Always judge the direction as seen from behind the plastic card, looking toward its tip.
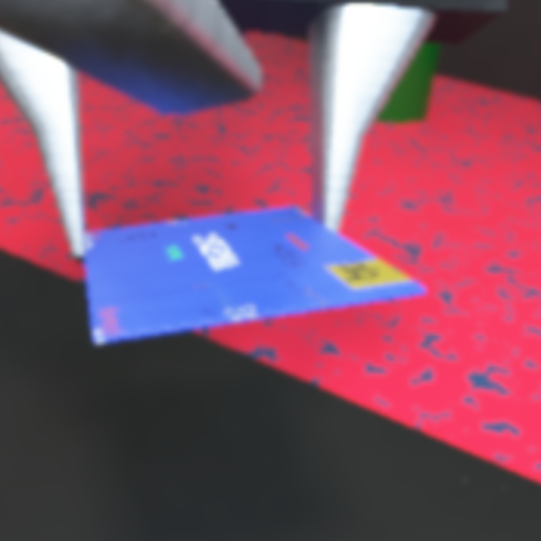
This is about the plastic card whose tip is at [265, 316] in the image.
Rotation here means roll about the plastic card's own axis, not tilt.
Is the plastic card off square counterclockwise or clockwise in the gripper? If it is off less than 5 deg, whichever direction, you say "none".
clockwise
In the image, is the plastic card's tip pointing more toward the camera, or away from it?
toward
